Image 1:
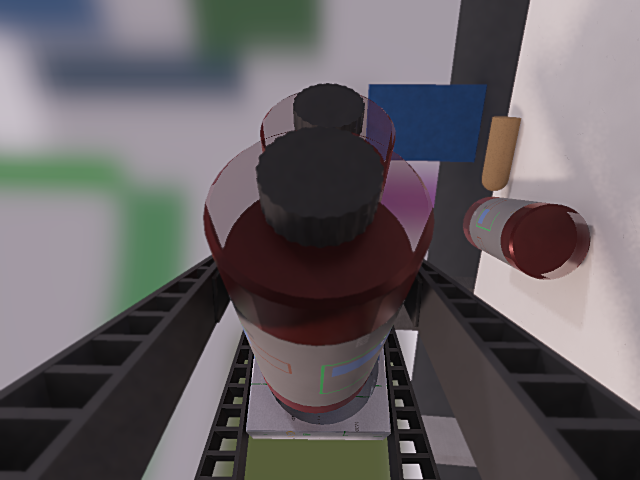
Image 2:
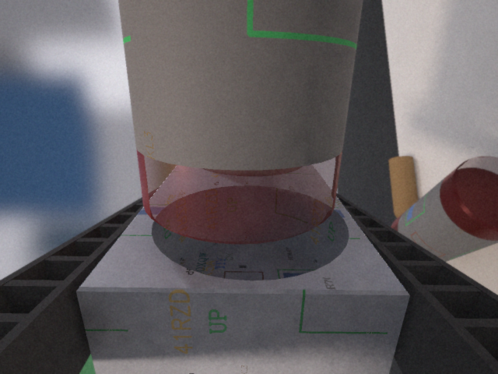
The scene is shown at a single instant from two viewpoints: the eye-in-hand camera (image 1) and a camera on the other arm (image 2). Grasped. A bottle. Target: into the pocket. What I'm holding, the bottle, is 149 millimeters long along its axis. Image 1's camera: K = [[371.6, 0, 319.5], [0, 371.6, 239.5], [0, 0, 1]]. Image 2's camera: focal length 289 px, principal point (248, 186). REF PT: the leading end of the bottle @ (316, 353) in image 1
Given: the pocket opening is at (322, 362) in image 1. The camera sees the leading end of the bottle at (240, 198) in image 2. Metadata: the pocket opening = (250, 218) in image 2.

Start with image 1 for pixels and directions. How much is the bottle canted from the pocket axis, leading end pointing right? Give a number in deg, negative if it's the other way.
0
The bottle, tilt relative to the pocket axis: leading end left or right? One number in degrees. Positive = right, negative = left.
0
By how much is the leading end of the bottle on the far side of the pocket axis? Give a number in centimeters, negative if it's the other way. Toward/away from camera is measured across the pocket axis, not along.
+0.32
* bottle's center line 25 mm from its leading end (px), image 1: (316, 338)
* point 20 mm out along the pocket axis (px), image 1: (323, 352)
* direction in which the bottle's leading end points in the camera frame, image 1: [-0.02, 0.57, 0.82]
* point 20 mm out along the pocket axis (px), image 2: (251, 163)
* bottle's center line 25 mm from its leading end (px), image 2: (240, 126)
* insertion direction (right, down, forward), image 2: [-0.02, 0.93, 0.36]
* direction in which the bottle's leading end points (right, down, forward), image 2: [-0.02, 0.93, 0.36]
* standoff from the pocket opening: 0.63 cm
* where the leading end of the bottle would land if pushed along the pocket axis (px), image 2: (239, 214)
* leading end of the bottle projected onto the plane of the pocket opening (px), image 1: (316, 357)
